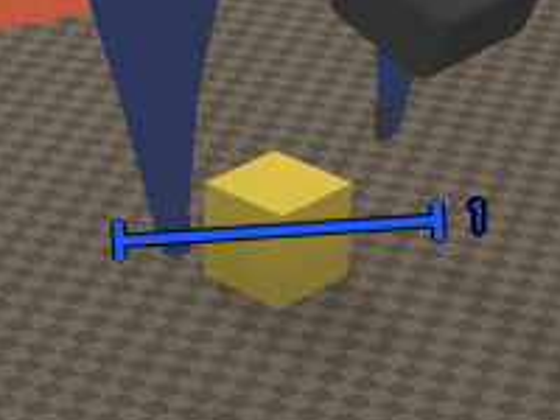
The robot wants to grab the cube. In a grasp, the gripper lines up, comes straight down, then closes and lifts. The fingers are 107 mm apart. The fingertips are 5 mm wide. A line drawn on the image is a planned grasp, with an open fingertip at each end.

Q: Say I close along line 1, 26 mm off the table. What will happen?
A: It slips out as the fingers close.
